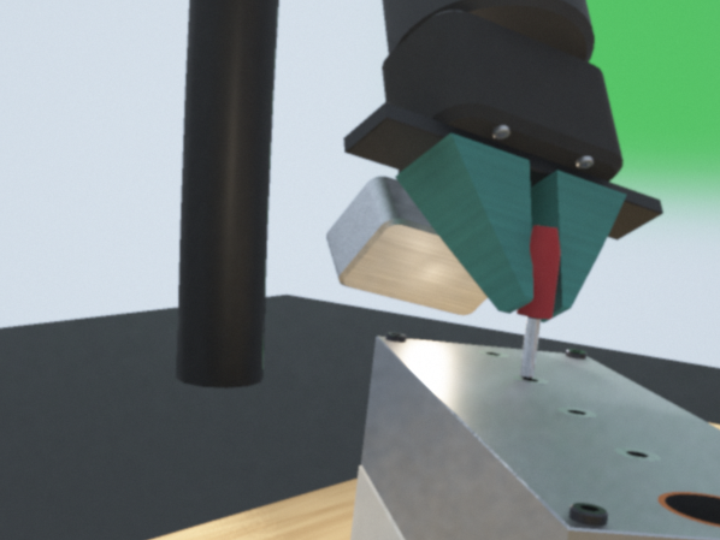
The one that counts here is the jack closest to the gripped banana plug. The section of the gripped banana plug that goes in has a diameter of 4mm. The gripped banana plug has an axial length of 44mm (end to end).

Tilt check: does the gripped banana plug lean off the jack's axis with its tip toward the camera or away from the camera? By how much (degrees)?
Toward, 2 degrees
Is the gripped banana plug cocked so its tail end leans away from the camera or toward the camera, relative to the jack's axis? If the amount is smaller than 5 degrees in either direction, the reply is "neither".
neither
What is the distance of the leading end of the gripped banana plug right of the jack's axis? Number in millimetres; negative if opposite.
-1.2
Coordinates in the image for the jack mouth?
(530, 379)
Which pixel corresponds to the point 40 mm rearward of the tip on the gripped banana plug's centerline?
(543, 240)
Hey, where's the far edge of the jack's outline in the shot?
(530, 378)
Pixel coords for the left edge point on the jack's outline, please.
(521, 378)
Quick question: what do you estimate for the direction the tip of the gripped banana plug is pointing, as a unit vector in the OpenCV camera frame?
[-0.12, 0.99, 0.02]
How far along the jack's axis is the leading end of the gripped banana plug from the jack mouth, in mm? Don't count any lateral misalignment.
0.2 mm
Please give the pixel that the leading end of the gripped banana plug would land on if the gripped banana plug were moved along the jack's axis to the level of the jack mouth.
(526, 378)
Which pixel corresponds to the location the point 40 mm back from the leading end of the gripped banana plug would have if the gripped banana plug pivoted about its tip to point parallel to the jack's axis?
(543, 240)
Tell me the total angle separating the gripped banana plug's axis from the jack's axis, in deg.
2 degrees
